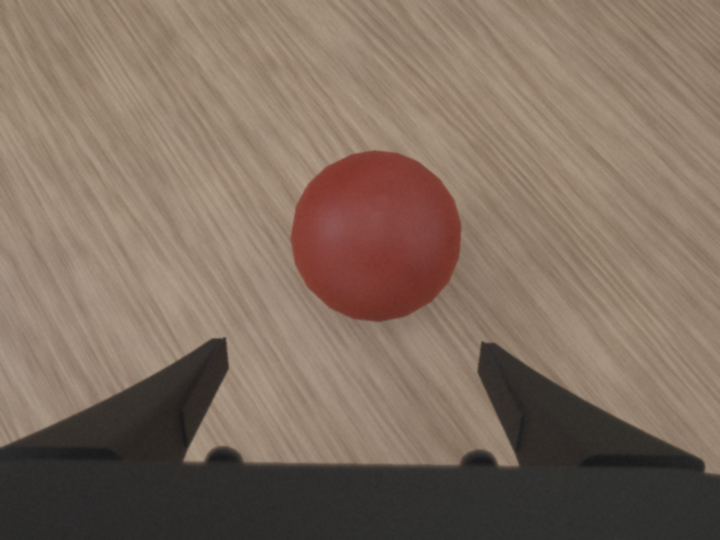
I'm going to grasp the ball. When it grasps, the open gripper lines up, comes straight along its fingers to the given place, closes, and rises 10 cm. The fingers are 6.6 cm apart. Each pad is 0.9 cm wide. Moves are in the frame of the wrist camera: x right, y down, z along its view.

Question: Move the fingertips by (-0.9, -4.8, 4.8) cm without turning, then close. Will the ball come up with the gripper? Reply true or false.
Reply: false

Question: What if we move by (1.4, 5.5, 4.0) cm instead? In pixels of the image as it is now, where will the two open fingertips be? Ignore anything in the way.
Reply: (302, 485) and (487, 487)

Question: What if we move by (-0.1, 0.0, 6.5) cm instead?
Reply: (273, 322) and (432, 325)
